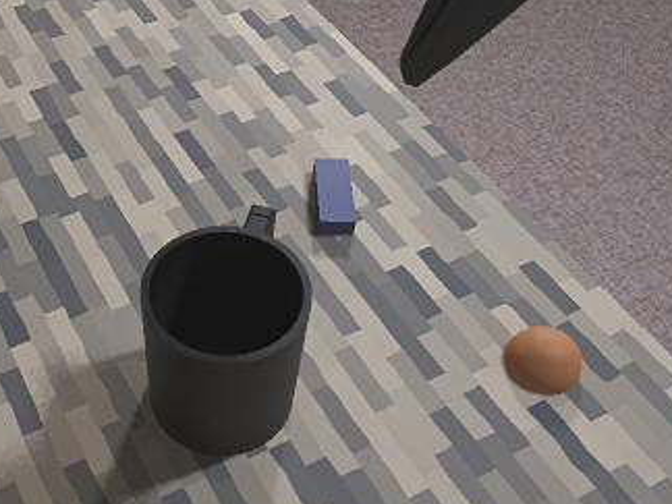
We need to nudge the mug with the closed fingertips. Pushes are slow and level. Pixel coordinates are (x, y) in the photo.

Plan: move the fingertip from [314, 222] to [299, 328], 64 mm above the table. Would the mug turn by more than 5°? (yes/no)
yes

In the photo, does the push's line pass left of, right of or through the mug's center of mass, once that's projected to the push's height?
Right of it

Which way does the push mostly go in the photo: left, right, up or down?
down
